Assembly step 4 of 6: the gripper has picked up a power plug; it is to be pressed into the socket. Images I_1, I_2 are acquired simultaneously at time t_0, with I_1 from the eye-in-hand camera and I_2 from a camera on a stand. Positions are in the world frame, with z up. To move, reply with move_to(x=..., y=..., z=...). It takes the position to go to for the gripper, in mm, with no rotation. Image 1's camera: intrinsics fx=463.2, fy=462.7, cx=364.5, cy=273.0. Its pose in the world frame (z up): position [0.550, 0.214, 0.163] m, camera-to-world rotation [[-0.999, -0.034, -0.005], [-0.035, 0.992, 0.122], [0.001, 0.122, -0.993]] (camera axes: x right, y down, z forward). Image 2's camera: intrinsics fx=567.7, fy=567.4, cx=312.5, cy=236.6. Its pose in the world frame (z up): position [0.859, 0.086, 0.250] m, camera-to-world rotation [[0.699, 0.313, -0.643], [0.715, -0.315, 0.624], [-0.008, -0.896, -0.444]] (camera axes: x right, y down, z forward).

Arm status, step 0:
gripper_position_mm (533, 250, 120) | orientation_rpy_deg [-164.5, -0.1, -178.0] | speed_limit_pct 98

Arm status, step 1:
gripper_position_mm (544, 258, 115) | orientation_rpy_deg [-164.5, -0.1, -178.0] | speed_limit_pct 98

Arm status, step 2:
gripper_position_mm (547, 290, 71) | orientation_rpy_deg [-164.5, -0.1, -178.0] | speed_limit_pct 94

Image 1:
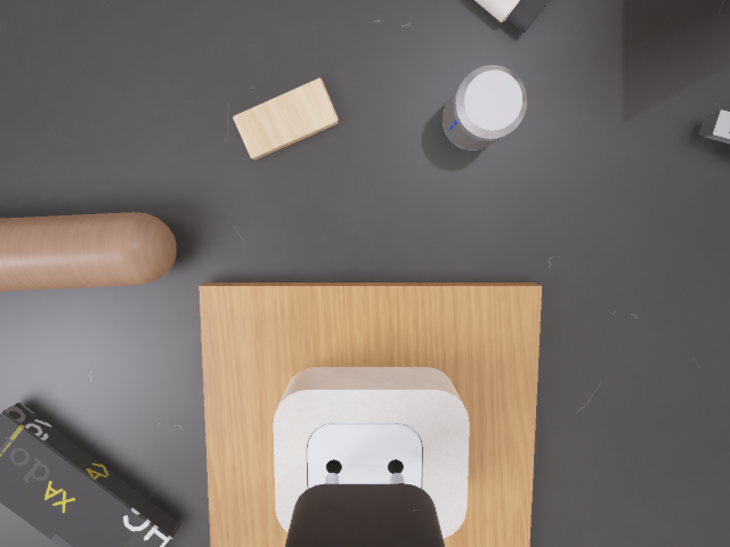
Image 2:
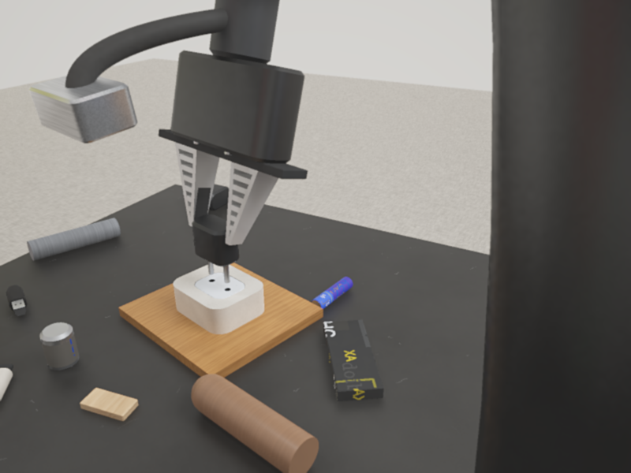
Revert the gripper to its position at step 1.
move_to(x=544, y=258, z=115)
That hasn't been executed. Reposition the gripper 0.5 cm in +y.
move_to(x=547, y=295, z=71)
